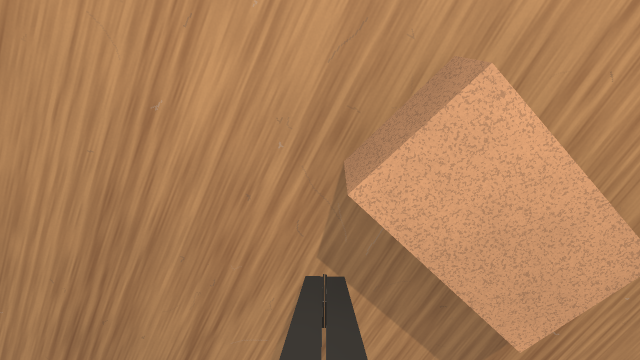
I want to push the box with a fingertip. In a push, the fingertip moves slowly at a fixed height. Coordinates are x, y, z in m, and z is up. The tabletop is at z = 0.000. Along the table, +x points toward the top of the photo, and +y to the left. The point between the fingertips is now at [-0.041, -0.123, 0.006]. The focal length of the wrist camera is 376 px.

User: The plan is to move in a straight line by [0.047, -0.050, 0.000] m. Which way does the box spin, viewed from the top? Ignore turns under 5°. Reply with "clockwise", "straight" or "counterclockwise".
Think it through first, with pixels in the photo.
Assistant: The push goes from [324, 286] to [461, 182].
In the photo, it goes mostly right.
The center of mass is at [488, 208]. Projected to the push's height, it's at [478, 197].
The push's line passes above the center of mass.
Pushing right, above the center of mass, turns it clockwise.
Answer: clockwise

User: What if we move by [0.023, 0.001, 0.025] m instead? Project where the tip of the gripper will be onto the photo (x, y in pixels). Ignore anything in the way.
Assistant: [320, 277]
